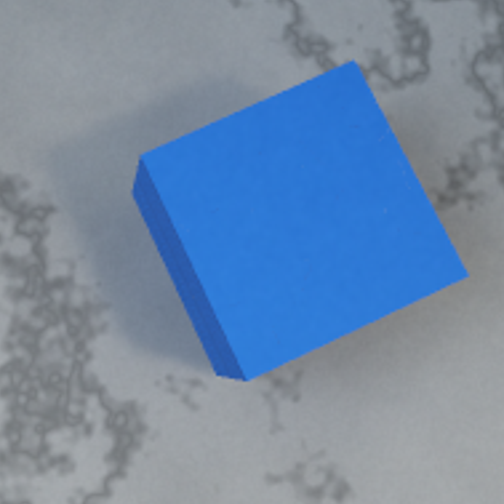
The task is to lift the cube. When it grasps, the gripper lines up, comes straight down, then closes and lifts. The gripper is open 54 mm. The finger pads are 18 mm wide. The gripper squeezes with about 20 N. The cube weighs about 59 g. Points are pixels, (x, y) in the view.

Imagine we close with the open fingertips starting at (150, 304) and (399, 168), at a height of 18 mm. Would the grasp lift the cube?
Yes.
